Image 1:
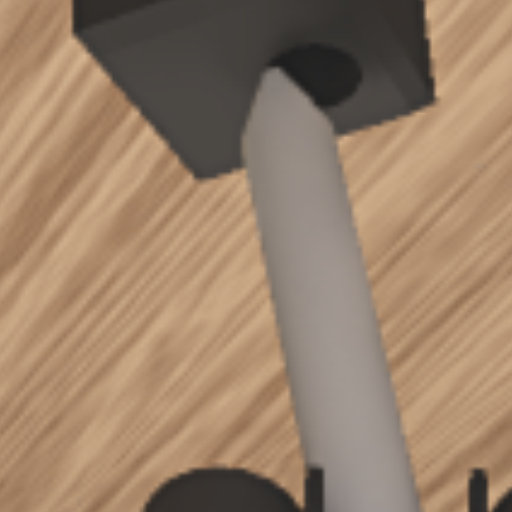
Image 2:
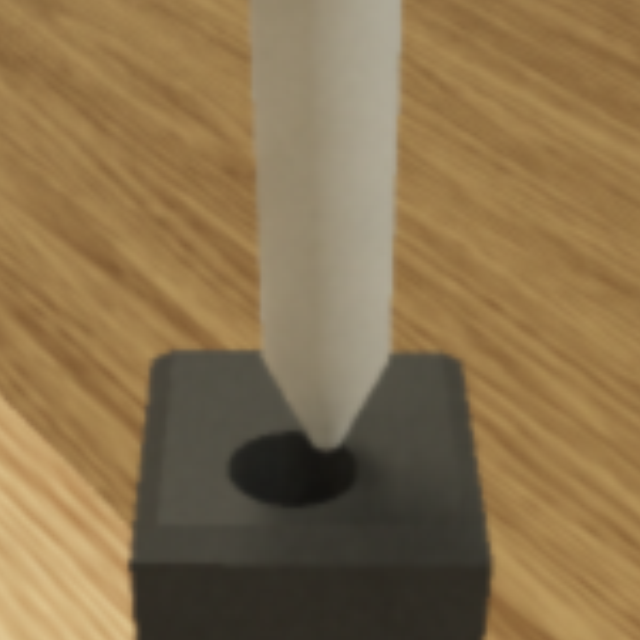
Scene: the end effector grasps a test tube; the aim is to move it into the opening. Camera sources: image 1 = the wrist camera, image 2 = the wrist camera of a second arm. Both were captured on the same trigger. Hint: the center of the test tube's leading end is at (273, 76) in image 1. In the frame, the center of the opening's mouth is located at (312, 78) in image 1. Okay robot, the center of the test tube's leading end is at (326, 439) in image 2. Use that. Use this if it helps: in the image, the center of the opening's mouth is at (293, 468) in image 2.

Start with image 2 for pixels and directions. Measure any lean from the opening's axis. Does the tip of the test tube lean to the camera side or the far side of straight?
It leans to the far side, by 6°.

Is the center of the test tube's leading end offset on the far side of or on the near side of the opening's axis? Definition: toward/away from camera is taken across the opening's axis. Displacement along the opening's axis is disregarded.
far side

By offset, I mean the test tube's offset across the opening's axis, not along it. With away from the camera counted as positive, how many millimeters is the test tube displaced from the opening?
2.8 mm

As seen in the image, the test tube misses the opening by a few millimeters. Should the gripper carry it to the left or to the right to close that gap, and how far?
To the left, 2.2 mm

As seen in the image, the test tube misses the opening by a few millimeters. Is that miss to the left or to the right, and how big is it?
To the right, 2.2 mm

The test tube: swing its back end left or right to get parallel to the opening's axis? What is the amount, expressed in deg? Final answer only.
right, 1 degree
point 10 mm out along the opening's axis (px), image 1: (319, 167)
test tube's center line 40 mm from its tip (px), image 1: (356, 457)
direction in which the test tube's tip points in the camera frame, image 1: [-0.20, -0.86, 0.47]
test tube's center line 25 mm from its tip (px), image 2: (325, 95)
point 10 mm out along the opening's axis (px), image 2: (293, 336)
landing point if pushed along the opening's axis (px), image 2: (326, 445)
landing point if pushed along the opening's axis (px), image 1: (273, 72)

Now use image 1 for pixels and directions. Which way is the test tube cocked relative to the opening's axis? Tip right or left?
left

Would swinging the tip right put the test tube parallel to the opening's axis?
yes

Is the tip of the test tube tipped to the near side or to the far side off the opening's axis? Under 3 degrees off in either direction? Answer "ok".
ok

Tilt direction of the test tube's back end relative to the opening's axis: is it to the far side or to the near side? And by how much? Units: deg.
near side, 1 degree
